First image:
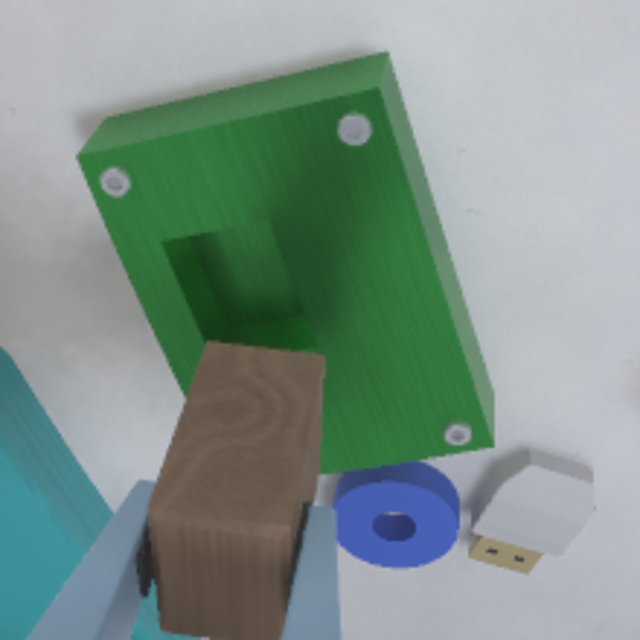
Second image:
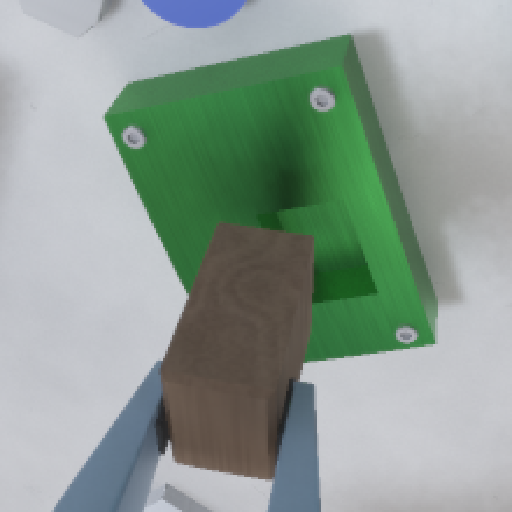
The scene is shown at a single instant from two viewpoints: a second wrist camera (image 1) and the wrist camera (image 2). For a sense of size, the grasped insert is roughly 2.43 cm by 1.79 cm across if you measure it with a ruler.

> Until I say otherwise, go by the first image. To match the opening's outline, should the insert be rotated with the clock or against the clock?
against
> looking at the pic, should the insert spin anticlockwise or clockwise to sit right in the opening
anticlockwise
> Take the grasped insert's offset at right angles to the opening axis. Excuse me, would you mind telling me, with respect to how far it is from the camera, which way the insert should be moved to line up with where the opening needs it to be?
Nearer the camera
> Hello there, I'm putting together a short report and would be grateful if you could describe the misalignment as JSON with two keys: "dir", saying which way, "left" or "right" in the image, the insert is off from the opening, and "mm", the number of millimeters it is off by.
{"dir": "right", "mm": 9.5}
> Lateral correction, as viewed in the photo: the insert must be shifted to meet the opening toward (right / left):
Left
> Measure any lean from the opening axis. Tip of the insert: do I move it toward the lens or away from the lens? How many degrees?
Toward the lens, 2°
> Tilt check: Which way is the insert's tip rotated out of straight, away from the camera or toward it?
The tip is rotated 2° away from the camera.
